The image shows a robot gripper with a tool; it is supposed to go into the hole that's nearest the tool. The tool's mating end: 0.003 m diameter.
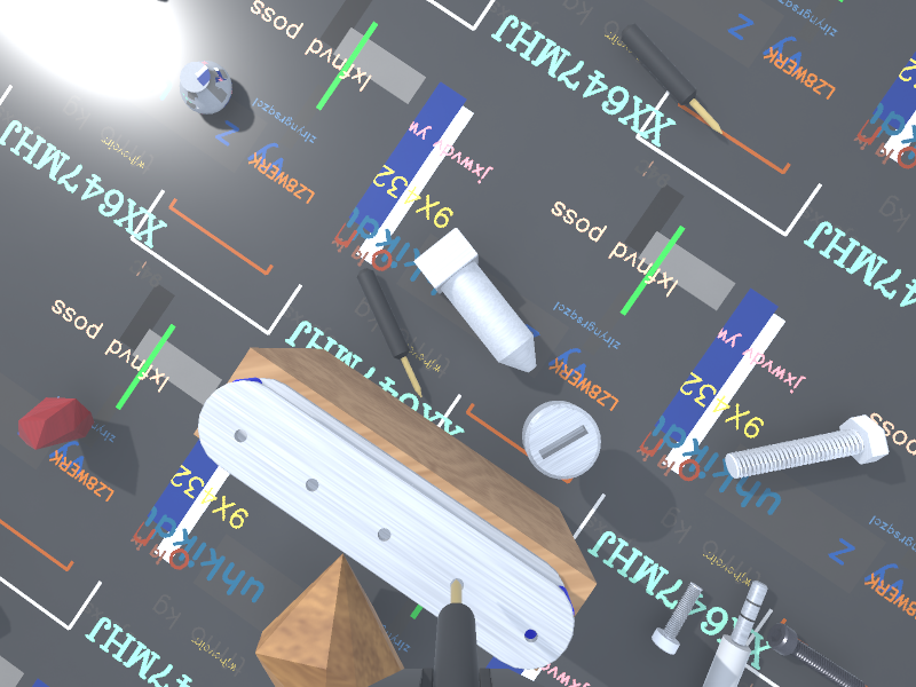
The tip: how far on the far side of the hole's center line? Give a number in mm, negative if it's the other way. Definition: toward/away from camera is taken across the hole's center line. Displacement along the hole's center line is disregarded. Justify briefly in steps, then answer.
Tip at (456, 580), hole at (457, 585)
Gap along the axis ≈ 11.1 mm
Pushed straight in, it lands at (457, 564)
Its miss has a component of 20.3 px toward the camera
Scale that way ≈ 3.35 px/mm
Offset = 20.3 / 3.35 = 6.1 mm
So: -6.1
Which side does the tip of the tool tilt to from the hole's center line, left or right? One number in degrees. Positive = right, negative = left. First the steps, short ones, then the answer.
Tip at (456, 580)
30 mm back along its center line: (456, 636)
If it were straight, that would be at (450, 636)
The difference has a component of 5.7 px right
At about 4.49 px/mm, that's 5.7 / 4.49 = 1.3 mm
Its tail end leans asin(1.3 / 30) = 2° that way, so its tip points left
So: -2
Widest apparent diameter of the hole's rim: 14 px
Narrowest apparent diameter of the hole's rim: 13 px
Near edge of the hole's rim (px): (457, 578)
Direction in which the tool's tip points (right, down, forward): [0.00, 0.00, 1.00]
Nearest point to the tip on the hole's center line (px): (455, 602)
